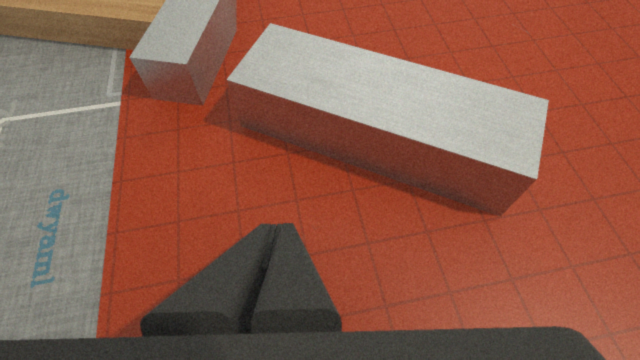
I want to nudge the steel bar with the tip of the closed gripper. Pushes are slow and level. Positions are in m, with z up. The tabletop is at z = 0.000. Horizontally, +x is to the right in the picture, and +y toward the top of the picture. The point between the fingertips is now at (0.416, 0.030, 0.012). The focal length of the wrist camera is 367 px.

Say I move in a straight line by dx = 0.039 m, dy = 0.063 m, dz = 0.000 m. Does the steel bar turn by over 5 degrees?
Yes

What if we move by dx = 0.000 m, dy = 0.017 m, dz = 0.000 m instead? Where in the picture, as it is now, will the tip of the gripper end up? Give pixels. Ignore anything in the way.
(279, 191)
